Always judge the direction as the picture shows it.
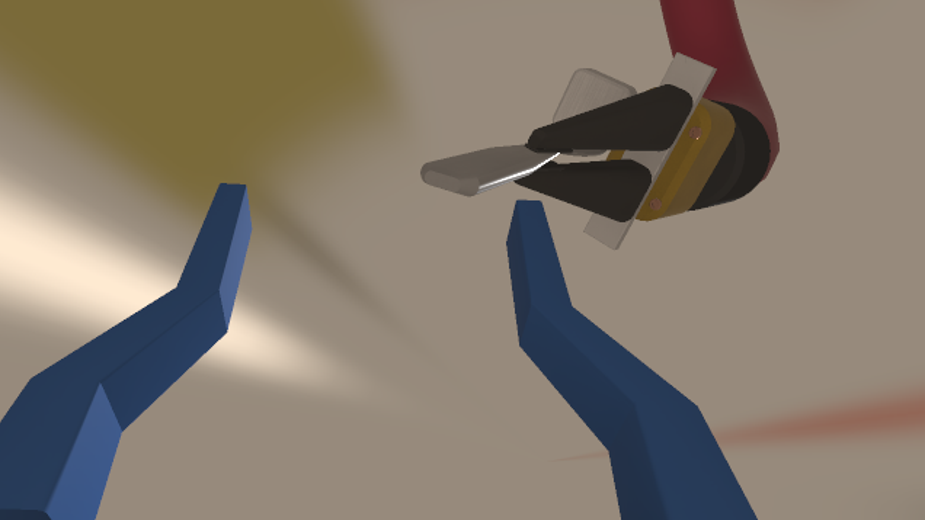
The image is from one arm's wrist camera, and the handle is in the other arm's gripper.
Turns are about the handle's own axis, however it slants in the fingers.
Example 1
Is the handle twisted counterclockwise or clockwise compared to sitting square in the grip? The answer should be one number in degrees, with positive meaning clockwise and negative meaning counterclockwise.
-12
